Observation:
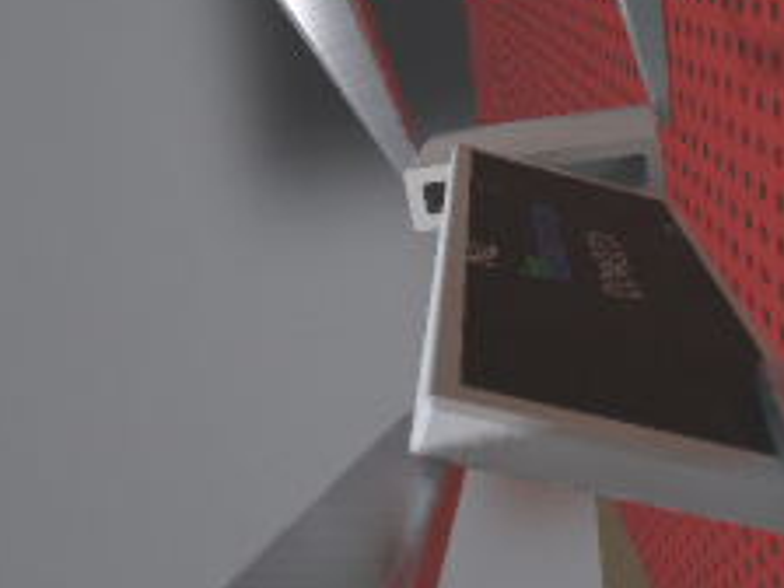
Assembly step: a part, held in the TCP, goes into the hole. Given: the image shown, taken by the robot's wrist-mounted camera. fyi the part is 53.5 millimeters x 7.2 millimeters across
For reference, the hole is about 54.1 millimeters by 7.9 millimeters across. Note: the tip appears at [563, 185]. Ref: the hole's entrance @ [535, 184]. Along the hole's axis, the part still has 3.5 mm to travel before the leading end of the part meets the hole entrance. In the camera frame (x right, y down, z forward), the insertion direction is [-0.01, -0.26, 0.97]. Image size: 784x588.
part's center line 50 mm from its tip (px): [582, 248]
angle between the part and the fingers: 7°
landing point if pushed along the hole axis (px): [563, 181]
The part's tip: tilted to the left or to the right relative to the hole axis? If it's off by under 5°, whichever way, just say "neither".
left
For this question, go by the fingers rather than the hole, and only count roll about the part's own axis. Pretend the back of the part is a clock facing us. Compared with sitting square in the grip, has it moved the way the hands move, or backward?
It has moved the way the hands move, 18°.
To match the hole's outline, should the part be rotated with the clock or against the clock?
against
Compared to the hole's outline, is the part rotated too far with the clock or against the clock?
with
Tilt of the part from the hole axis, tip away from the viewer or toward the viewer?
away
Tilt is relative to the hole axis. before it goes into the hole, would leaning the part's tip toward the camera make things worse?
no
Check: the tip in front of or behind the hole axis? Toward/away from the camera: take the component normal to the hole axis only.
in front
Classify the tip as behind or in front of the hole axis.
in front
